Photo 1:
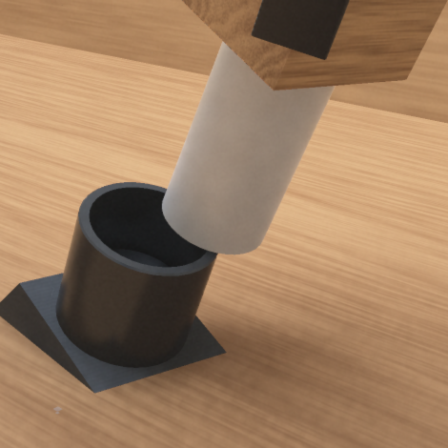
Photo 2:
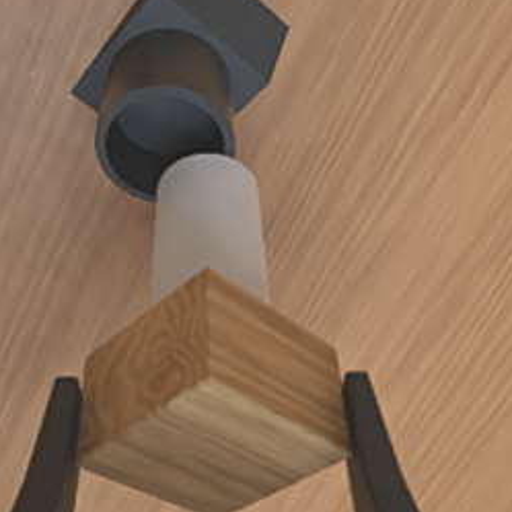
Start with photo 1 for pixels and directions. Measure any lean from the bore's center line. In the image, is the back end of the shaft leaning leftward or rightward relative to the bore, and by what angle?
Rightward, 3°
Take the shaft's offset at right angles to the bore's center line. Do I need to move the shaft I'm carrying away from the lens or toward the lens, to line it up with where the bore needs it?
I need to move it toward the lens.
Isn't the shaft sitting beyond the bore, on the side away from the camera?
Yes
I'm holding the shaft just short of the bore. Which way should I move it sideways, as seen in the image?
Left.
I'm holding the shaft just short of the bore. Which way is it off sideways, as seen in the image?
Right.
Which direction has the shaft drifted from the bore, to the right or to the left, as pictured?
It has drifted to the right.
